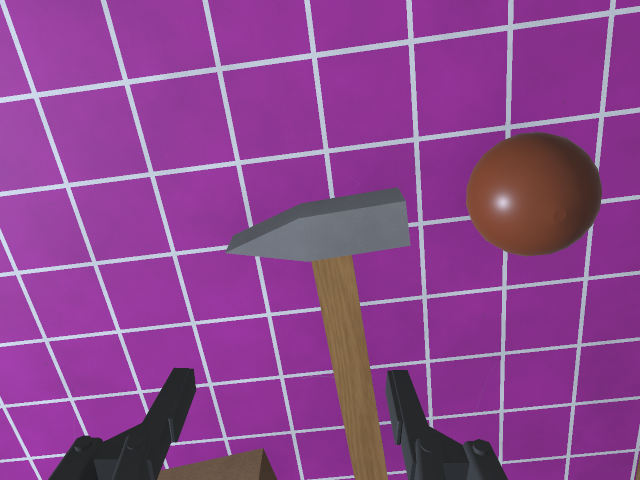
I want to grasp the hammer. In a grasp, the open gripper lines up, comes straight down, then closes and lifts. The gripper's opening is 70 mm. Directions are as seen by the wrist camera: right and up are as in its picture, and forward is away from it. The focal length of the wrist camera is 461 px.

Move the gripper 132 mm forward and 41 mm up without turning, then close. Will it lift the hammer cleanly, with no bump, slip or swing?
Yes.

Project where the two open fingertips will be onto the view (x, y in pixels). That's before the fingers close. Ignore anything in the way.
(249, 254) and (356, 255)

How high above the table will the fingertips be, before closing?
7 mm

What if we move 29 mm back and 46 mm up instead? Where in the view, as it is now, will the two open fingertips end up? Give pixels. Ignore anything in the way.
(169, 257) and (399, 259)

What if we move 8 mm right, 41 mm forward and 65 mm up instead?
(238, 210) and (391, 212)

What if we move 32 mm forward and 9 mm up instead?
(214, 336) and (375, 338)

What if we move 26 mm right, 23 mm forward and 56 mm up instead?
(273, 227) and (441, 229)
